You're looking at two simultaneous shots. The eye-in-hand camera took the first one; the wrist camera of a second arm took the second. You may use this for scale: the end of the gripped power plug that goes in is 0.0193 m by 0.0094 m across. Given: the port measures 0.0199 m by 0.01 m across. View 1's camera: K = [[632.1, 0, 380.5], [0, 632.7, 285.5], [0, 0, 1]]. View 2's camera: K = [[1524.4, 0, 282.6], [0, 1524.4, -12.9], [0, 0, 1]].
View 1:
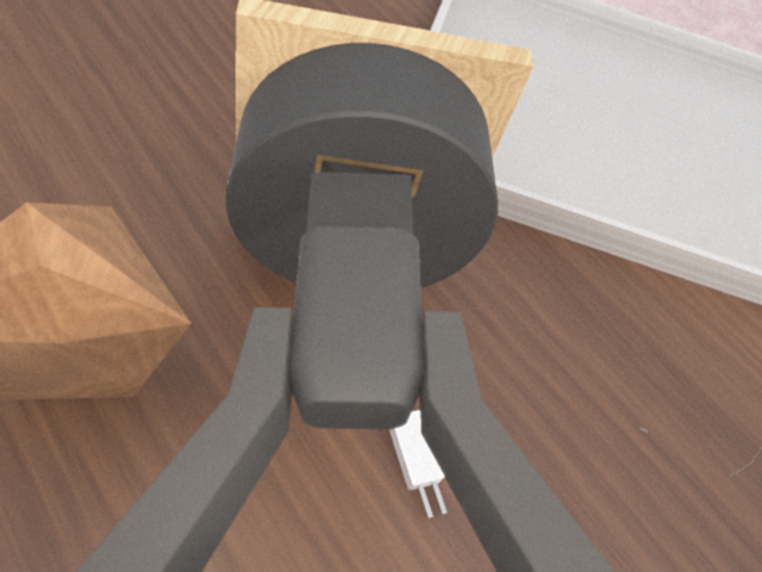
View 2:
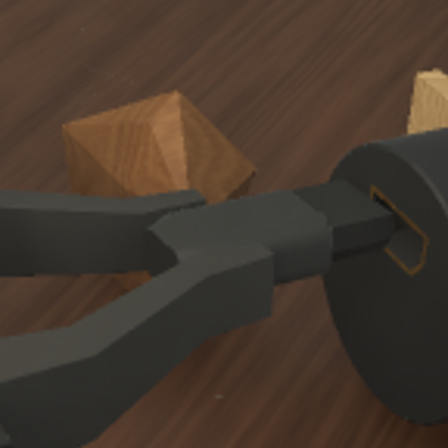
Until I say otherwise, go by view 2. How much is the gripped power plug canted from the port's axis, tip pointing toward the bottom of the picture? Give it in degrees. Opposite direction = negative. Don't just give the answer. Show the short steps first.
Tip at (367, 216)
30 mm back along its center line: (244, 244)
If it were straight, that would be at (243, 244)
The difference has a component of 0.5 px toward the top of the picture
At about 4.98 px/mm, that's 0.5 / 4.98 = 0.1 mm
Its rear end leans asin(0.1 / 30) = 0° that way
So: 0
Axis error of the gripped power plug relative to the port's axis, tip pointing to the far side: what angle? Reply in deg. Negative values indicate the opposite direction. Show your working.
If it were straight, the gripped power plug would be seen about 59° from end-on
It's seen about 59° from end-on
Its rear end leans 59 - 59 = 0°
So: 0
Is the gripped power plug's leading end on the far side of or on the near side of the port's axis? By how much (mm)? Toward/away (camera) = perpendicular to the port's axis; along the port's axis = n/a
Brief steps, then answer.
View 2: tip at (367, 216), port at (395, 233)
View 1: tip at (361, 189), port at (365, 183)
Let g be the gap along the axis, d the offset away from view 2's camera, and s the offset downward in view 2
s ≈ -5.0 mm
In view 2 it looks 4.9 mm out along the axis: 0.85 g + 0.52 d = 4.9
In view 1 it looks -0.9 mm across the axis (right is positive): -0.86 d + 0.51 s = -0.9
Solving: g = 6.9 mm, d = -1.9 mm
So: Near side, 1.9 mm
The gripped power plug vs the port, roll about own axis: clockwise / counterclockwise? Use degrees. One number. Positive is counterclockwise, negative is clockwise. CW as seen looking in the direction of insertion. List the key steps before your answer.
Across its tip, its midline runs from (366, 236) to (368, 195)
Matched to the port, that would run from (364, 234) to (370, 197)
So it's rolled about 8° counterclockwise
So: 8
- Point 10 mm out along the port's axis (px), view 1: (364, 218)
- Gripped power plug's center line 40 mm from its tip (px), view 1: (356, 366)
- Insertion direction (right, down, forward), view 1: [0.01, -0.81, 0.58]
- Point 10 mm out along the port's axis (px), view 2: (356, 243)
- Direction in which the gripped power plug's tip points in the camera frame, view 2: [0.86, -0.12, 0.50]
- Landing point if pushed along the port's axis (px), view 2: (394, 209)
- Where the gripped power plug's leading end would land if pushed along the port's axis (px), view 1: (362, 165)
